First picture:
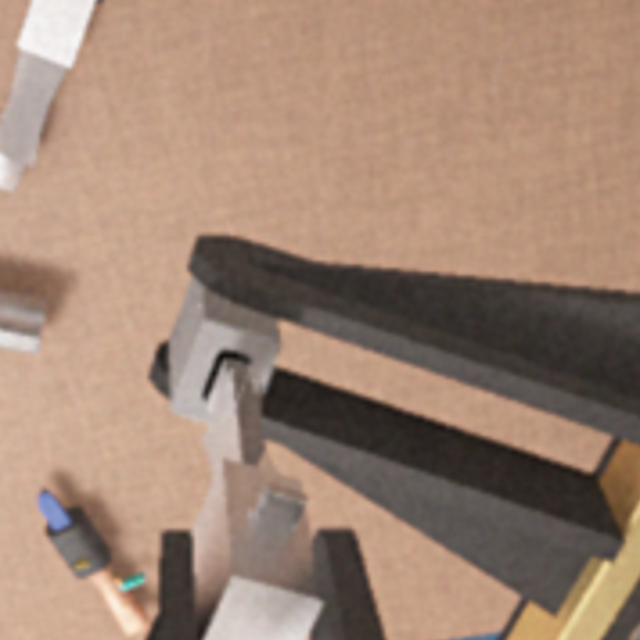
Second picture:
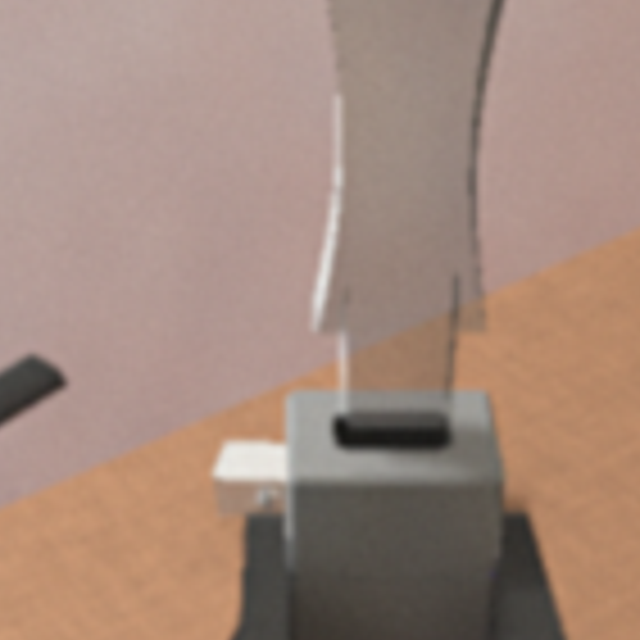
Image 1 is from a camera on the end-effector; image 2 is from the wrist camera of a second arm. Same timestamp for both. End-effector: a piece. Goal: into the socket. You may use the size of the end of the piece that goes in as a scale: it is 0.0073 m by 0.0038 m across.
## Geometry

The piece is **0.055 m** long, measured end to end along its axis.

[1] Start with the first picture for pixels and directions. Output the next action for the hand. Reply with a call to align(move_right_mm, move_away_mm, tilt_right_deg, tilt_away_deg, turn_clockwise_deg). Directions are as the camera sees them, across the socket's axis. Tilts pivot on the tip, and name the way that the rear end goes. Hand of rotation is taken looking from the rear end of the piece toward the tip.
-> align(-0.4, 0.0, 0, 0, 0)
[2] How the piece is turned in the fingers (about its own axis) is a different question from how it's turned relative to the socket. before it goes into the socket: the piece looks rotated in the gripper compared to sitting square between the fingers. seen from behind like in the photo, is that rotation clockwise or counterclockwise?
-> clockwise
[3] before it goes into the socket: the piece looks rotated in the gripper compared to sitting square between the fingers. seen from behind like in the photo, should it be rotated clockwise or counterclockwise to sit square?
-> counterclockwise
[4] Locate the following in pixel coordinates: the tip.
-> (229, 384)
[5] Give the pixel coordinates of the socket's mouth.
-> (226, 378)
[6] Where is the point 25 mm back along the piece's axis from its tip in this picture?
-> (239, 477)
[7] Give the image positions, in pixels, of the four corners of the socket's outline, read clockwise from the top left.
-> (219, 346), (253, 356), (232, 409), (198, 399)
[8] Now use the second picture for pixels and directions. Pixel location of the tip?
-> (395, 411)
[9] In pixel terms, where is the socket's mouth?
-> (392, 430)
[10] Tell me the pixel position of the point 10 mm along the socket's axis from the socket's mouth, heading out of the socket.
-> (397, 306)
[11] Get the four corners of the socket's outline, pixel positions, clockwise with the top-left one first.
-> (331, 411), (449, 411), (455, 450), (333, 451)
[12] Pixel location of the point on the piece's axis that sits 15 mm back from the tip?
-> (404, 215)
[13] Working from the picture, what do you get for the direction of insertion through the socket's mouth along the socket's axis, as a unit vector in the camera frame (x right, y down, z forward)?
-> [0.00, 0.82, 0.58]
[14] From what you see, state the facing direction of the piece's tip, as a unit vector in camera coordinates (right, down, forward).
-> [0.00, 0.82, 0.58]
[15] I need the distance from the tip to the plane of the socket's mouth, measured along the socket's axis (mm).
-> 1.8
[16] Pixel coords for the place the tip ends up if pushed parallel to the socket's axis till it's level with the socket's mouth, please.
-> (394, 433)
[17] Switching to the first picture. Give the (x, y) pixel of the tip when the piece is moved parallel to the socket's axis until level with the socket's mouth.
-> (228, 378)
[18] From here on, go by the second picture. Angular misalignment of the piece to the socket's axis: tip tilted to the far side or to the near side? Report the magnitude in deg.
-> 0 deg
